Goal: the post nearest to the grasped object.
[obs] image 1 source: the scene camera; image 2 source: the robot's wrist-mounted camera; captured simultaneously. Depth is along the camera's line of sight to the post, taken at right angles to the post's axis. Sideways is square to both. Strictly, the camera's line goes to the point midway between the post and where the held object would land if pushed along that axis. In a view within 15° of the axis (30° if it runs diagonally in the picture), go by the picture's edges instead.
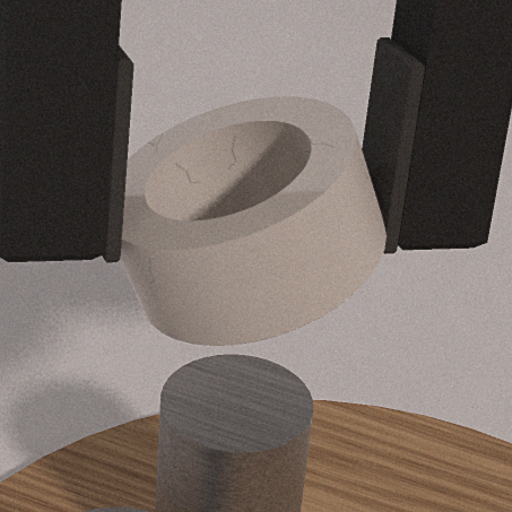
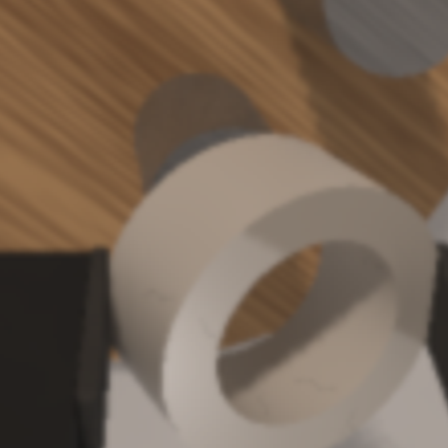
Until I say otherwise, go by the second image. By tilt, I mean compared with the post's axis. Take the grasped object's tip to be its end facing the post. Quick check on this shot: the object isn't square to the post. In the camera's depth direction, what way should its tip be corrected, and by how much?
Away from the camera, 14.1°
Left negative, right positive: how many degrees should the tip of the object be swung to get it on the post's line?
16.3°
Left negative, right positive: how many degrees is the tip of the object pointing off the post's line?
-16.3°
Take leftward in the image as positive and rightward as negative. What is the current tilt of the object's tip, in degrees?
16.3°
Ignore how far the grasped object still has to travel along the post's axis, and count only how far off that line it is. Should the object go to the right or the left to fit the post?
It should go to the right.
